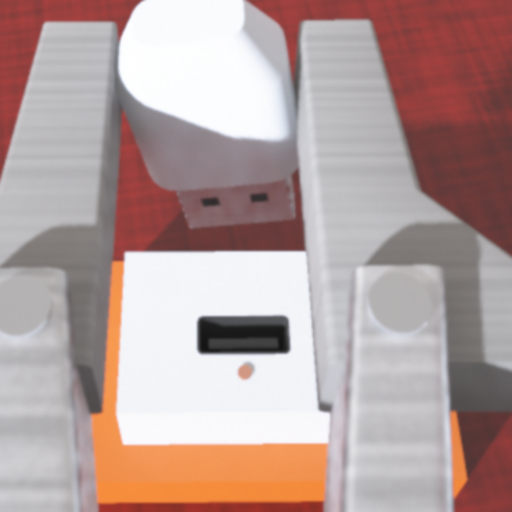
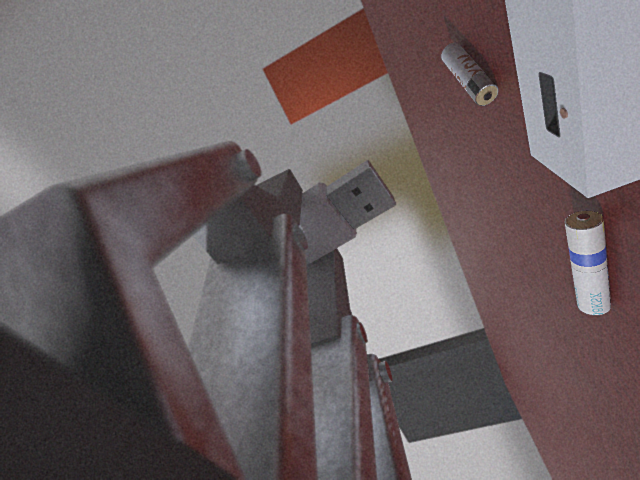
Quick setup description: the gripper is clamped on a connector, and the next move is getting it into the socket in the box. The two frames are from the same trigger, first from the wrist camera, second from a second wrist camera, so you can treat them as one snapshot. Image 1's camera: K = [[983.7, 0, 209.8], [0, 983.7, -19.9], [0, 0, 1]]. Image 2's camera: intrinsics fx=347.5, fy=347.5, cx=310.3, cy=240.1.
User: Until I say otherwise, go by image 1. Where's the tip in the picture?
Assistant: x=241, y=206

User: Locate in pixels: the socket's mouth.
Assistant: x=243, y=334

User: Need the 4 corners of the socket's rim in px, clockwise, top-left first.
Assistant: x=199, y=318, x=286, y=317, x=288, y=352, x=199, y=352

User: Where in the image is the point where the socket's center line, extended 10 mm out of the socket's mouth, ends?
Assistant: x=245, y=305

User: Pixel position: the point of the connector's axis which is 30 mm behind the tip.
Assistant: x=195, y=46

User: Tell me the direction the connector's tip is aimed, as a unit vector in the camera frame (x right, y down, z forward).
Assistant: [0.16, 0.66, 0.74]

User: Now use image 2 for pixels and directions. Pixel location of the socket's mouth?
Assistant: x=549, y=105

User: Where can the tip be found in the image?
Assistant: x=382, y=182

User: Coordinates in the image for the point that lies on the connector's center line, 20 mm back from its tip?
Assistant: x=313, y=225

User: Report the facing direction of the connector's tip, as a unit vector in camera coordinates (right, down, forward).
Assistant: [0.80, -0.48, -0.36]

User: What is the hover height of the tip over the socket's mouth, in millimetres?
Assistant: 35.6 mm

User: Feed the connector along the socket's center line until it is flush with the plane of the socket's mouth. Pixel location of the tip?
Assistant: x=548, y=109

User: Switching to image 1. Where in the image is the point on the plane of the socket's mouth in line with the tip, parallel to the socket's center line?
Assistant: x=236, y=330

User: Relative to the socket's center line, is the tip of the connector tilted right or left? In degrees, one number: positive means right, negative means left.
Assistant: +9

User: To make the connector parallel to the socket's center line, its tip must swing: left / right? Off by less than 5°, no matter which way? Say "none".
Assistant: Left

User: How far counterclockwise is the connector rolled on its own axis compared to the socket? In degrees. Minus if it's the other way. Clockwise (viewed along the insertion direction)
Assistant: 0

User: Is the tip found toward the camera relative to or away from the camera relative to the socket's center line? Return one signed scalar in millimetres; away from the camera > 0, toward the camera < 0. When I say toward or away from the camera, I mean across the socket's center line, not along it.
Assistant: +0.5
